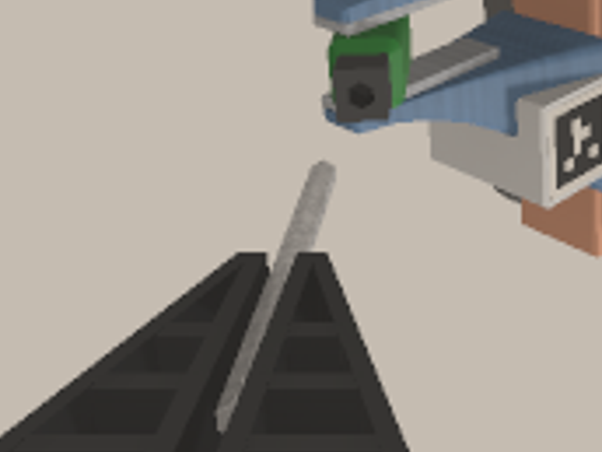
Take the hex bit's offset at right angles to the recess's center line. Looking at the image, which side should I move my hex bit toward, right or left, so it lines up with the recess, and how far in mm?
Right, 1.9 mm
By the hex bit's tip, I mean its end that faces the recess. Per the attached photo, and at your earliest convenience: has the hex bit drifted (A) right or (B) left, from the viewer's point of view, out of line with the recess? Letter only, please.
B
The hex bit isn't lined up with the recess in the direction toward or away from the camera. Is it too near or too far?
Too far
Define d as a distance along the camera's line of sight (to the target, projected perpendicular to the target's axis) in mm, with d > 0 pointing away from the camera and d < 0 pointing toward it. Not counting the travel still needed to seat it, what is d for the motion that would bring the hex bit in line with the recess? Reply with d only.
-7.0
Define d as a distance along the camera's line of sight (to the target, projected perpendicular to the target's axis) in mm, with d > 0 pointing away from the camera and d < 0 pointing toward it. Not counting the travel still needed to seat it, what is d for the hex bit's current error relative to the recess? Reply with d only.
7.0
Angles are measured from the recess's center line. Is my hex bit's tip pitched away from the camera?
Yes.
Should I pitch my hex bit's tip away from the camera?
No.
